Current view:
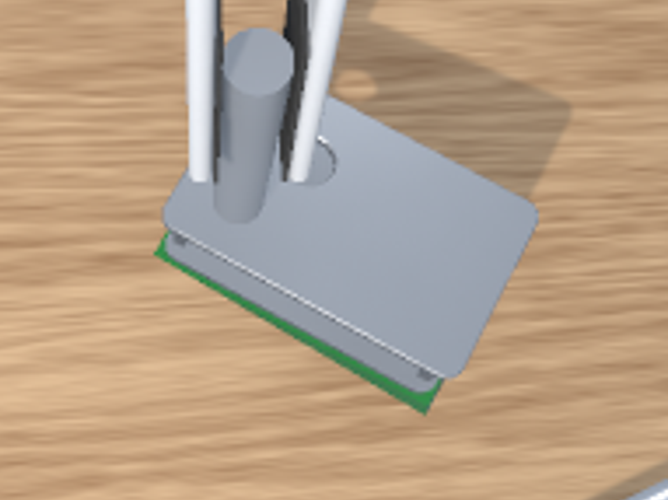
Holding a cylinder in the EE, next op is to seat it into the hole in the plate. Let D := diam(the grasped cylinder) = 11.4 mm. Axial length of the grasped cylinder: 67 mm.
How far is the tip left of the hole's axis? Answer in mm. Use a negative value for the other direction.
13.7
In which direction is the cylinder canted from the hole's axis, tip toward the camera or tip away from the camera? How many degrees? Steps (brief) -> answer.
If it were straight, the cylinder would be seen about 19° from end-on
It's seen about 19° from end-on
Its tail end leans 19 - 19 = 0°
Answer: 0°
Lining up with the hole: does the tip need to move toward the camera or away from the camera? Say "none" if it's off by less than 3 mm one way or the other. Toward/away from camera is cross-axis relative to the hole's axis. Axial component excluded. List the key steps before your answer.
Tip at [238, 200], hole at [309, 160]
Gap along the axis ≈ 5.7 mm
Pushed straight in, it lands at [237, 208]
Its miss has a component of 62.7 px toward the camera
Scale that way ≈ 4.12 px/mm
Offset = 62.7 / 4.12 = 15.2 mm
Answer: Away
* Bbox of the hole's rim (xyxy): [284, 137, 334, 184]
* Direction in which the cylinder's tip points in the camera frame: [-0.03, 0.20, 0.98]
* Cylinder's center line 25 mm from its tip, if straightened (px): [243, 159]
